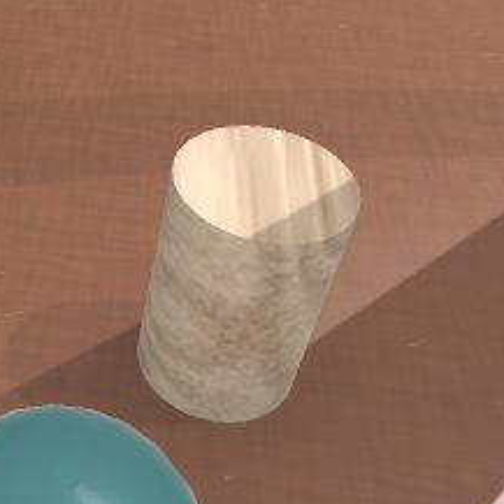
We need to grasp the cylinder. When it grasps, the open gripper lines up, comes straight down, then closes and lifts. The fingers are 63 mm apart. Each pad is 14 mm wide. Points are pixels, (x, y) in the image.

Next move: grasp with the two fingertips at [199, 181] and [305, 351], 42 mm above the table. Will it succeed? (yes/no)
yes
